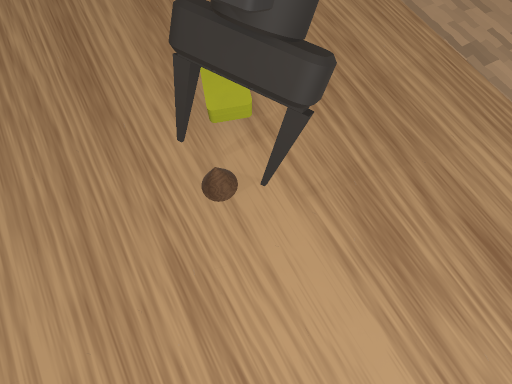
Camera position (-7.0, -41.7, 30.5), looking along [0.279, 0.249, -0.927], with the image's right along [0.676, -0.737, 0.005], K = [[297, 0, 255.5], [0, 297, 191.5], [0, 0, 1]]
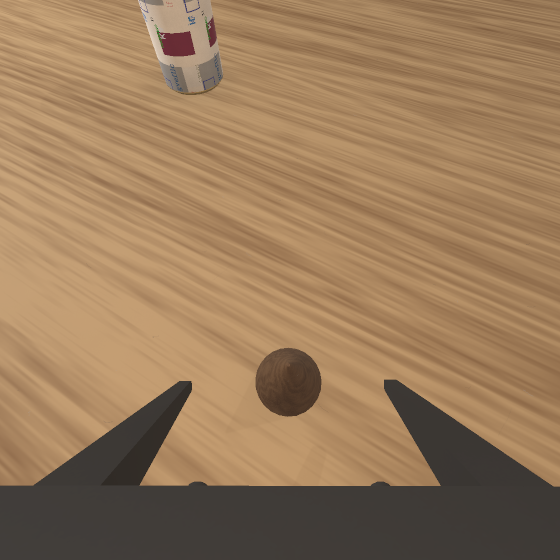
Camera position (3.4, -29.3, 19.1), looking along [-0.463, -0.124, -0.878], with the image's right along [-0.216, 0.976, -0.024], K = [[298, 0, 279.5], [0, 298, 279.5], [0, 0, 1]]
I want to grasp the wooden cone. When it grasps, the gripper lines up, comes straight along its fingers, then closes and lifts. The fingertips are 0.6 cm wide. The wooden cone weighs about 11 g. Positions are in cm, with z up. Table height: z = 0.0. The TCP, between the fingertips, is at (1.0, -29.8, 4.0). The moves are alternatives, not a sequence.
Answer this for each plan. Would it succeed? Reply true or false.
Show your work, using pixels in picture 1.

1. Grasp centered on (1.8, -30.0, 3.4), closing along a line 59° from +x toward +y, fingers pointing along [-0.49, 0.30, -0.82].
Open fingertips: (217, 123) and (239, 201)
Their height above the table: 3.4 cm
Way in: clear.
Between the pads: nothing. They close 0.9 cm short of it.
Answer: false

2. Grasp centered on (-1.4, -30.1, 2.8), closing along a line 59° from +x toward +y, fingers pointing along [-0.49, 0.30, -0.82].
Open fingertips: (198, 145) and (218, 226)
Their height above the table: 2.8 cm
Way in: clear.
The fingers overlap it by 1.9 cm from their tips.
They meet a corner or a slope.
That's too steep for friction to hold.
Answer: false
